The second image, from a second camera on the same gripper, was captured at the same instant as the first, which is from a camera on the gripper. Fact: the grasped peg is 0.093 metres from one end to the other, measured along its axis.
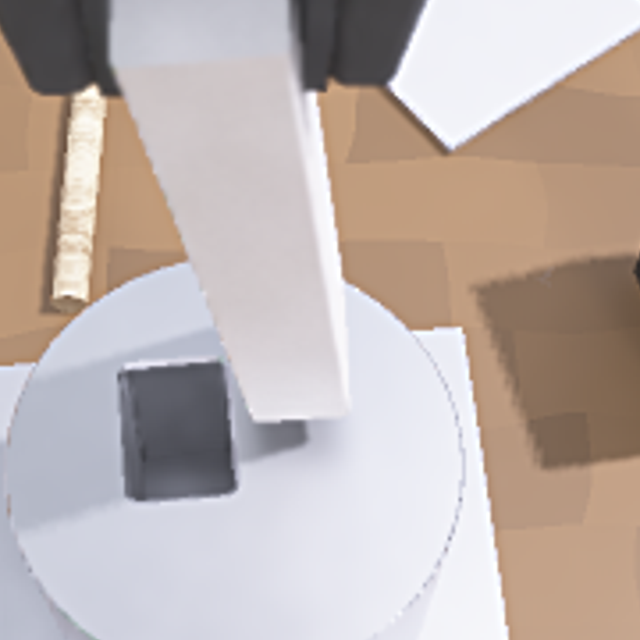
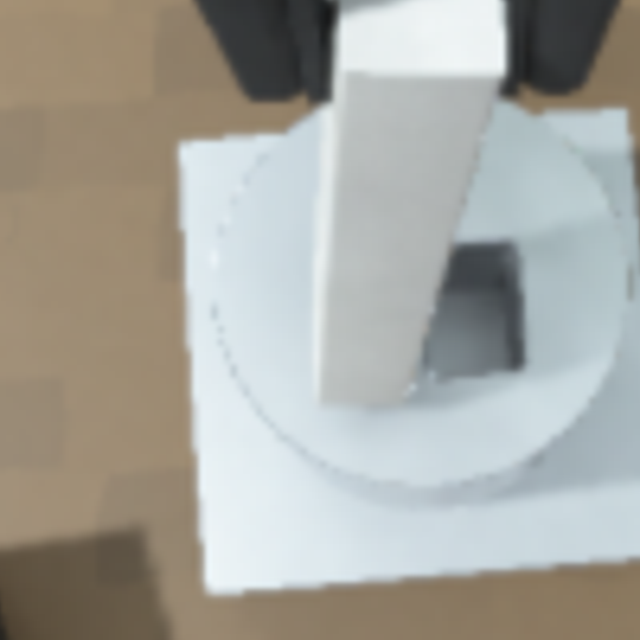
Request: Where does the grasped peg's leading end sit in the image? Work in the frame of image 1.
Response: (298, 352)
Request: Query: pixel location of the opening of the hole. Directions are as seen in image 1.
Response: (178, 428)
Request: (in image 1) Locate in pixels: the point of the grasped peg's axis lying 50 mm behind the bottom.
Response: (258, 193)
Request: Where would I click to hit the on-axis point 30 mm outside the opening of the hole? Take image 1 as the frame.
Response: (161, 323)
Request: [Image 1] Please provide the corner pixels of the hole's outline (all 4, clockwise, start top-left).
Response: (121, 367), (224, 358), (236, 491), (129, 500)
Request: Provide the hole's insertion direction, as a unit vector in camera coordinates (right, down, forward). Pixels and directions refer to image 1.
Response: [0.02, 0.33, 0.94]
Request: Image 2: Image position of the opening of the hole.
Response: (472, 307)
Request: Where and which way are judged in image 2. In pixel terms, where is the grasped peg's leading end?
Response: (359, 344)
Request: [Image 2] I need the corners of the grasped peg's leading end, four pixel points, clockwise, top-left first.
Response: (313, 284), (403, 284), (406, 406), (314, 407)
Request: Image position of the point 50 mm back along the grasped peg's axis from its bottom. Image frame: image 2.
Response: (382, 196)
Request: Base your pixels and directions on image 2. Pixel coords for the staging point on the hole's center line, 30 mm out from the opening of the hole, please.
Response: (481, 257)
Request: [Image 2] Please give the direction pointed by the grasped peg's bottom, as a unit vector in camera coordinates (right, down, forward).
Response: [-0.11, 0.20, 0.97]
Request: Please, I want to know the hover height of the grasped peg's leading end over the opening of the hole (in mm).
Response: 8 mm
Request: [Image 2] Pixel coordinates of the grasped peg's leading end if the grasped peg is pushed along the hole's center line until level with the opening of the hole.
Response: (361, 354)
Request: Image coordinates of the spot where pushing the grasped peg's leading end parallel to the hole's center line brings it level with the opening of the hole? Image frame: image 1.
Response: (297, 379)
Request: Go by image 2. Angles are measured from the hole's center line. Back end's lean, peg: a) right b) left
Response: a
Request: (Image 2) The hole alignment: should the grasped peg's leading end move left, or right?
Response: right
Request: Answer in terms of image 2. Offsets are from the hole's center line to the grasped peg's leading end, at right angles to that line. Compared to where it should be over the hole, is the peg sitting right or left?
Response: left
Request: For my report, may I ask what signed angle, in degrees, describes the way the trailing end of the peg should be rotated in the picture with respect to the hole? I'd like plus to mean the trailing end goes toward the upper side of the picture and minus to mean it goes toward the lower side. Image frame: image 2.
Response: -8°
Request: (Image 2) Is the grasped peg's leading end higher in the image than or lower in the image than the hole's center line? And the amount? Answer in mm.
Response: lower, 7 mm
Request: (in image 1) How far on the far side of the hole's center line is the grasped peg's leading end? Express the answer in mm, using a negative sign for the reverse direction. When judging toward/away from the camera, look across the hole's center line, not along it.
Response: 6
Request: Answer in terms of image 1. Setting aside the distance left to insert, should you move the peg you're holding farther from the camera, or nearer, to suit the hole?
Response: Nearer
